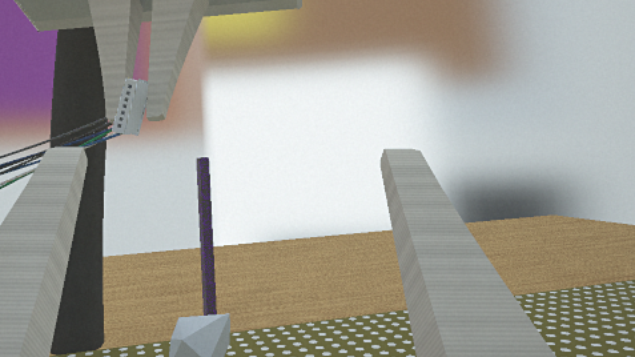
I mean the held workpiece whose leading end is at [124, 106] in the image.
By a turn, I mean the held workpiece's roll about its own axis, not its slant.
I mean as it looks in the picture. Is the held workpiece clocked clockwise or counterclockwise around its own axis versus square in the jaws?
Clockwise

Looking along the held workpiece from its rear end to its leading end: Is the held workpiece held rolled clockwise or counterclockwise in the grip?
Counterclockwise

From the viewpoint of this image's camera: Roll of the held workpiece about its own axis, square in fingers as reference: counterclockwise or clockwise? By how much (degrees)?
Clockwise, 19°
